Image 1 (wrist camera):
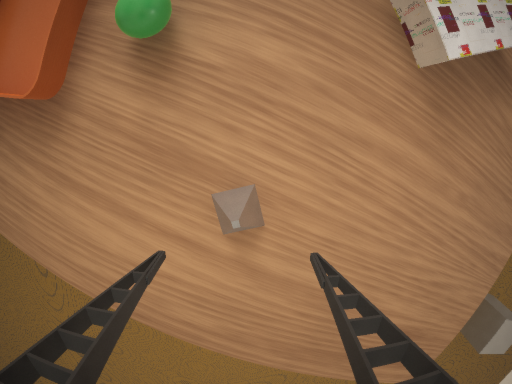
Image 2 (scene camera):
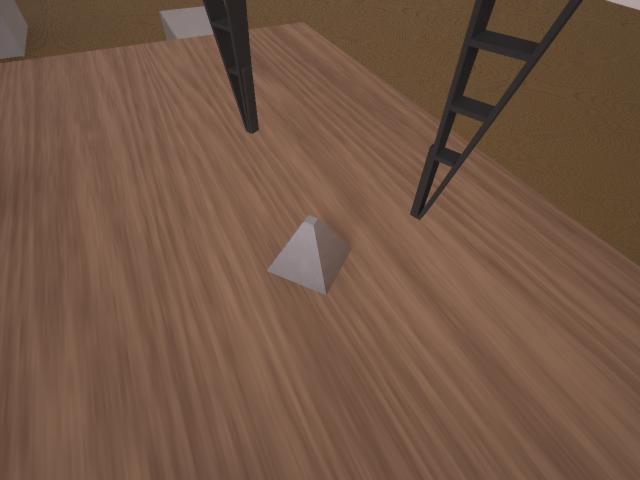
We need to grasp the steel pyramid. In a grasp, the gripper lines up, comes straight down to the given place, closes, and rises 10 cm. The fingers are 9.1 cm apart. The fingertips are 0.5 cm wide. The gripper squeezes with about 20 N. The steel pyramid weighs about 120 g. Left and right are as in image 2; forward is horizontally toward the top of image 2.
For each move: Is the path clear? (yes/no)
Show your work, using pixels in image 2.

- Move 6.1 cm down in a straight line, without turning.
Path of the gripper's tip: [325, 167] to [321, 252]
Height above the table: 5.4 cm to -0.7 cm
After 5.5 cm, a finger hits the table at [266, 207].
Answer: no
